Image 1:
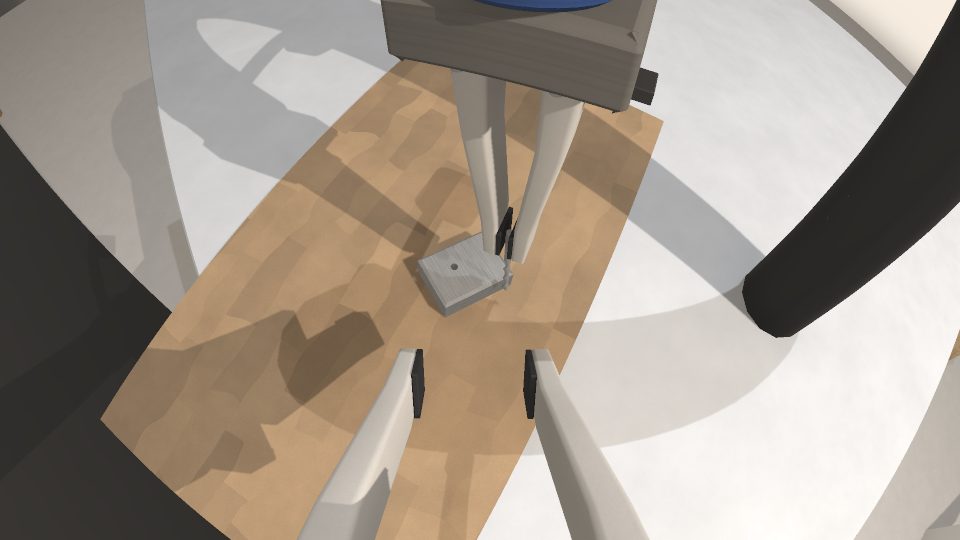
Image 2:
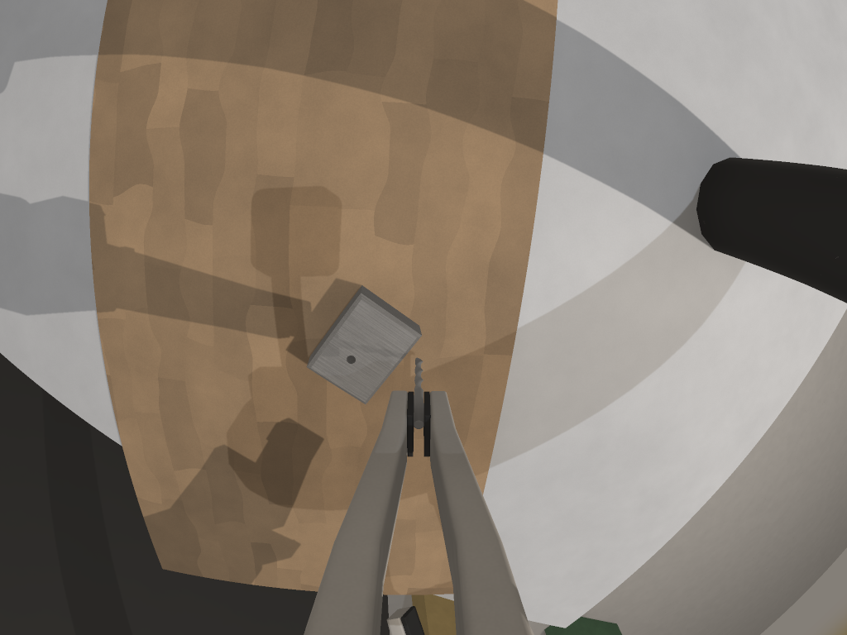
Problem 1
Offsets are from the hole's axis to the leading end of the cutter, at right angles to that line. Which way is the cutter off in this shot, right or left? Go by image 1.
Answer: It's off to the right.
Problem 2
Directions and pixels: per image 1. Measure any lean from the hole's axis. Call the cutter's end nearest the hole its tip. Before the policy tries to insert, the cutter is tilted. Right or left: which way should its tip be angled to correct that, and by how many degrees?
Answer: Left, 4.9 degrees
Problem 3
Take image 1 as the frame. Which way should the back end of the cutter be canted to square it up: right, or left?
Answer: It should be canted right.
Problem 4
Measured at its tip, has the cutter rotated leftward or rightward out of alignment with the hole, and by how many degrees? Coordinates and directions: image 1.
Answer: Rightward, 4.9°
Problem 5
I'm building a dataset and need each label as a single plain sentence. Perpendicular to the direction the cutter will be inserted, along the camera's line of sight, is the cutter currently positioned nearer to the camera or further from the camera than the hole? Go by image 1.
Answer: It is positioned nearer to the camera.
